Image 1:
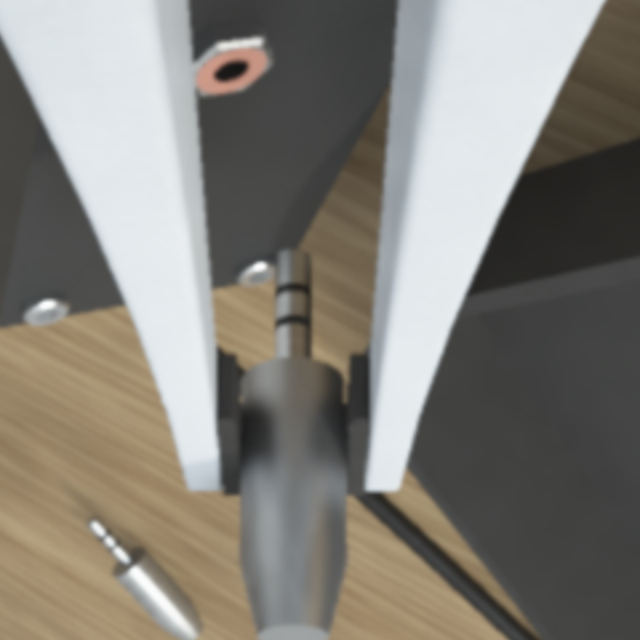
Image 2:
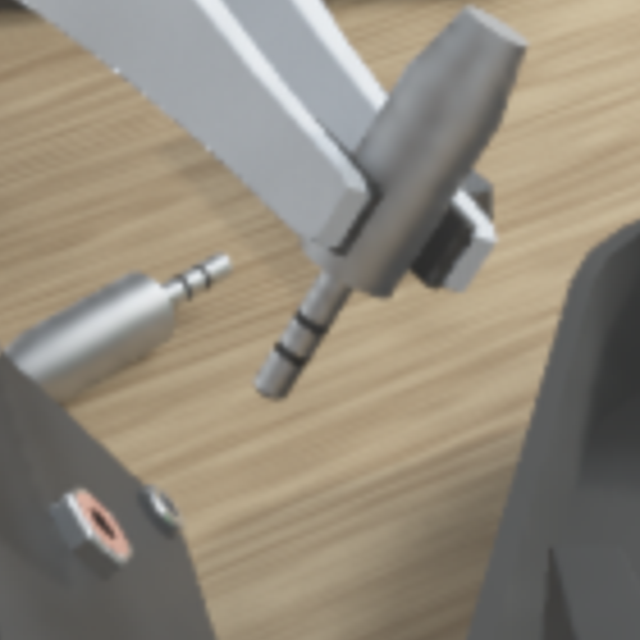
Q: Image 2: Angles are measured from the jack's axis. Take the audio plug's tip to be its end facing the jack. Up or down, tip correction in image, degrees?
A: Up 19°
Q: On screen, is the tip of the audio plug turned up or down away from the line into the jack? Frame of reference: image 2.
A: down
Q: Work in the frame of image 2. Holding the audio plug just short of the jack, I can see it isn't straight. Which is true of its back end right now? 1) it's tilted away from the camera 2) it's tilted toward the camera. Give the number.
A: 2
